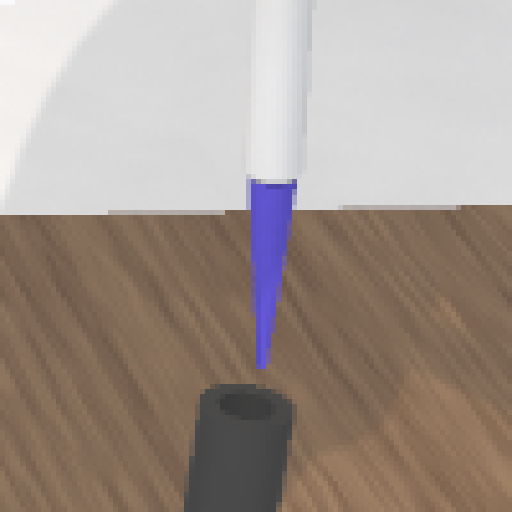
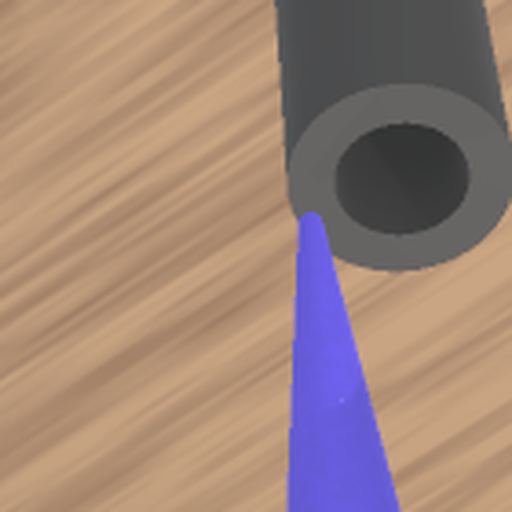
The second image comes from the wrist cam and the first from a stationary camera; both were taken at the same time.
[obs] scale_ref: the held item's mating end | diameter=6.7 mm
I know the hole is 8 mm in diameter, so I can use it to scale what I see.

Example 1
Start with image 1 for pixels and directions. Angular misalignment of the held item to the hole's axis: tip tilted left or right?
Right
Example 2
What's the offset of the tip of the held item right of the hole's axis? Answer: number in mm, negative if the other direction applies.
1.3
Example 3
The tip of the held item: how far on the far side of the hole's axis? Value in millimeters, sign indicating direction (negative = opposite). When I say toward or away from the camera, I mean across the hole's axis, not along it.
5.4
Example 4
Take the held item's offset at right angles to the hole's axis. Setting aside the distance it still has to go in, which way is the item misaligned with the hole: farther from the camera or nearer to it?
Farther
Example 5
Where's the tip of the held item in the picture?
(262, 366)
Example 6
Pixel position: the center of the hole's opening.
(246, 406)
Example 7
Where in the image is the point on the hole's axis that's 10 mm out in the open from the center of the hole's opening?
(256, 341)
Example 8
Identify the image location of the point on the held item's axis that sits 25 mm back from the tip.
(271, 200)
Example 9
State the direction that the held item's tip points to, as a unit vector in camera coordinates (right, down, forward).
[-0.01, 0.84, 0.54]
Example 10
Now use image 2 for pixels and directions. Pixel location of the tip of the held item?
(310, 221)
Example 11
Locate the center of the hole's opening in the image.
(402, 179)
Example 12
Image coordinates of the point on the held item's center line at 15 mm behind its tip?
(330, 402)
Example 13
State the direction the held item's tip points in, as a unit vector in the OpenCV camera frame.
[-0.19, -0.62, 0.76]
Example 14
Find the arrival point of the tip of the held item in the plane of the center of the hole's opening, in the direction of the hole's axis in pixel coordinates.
(307, 186)
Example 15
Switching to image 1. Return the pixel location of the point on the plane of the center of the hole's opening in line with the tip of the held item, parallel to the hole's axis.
(258, 390)
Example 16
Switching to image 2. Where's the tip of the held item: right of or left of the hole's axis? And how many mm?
5.5 mm left
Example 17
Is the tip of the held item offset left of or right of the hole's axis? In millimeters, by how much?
5.5 mm left
